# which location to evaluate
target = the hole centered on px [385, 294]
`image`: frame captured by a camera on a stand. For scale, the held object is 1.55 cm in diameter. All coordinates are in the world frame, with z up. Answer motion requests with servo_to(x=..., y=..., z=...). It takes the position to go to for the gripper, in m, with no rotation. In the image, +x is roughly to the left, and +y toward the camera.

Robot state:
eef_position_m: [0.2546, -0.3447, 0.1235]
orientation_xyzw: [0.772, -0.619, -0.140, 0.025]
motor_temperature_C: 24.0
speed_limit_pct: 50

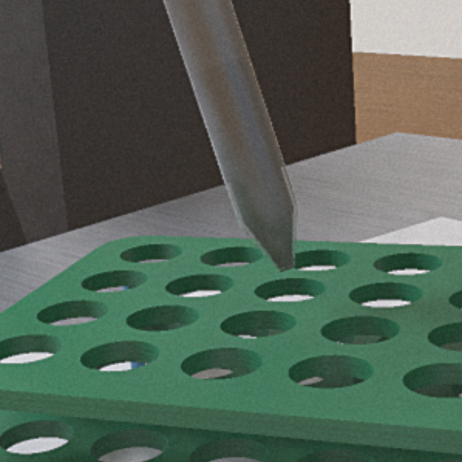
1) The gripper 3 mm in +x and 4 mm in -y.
servo_to(x=0.2576, y=-0.3487, z=0.1235)

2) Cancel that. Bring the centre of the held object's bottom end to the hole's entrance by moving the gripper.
servo_to(x=0.2291, y=-0.3526, z=0.1122)
